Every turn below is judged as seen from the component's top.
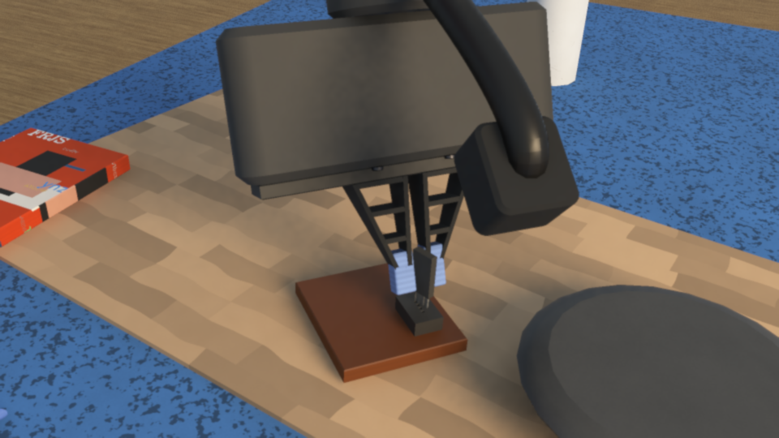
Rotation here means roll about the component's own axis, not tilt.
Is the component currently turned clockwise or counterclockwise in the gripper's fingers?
counterclockwise
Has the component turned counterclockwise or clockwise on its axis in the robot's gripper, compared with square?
counterclockwise
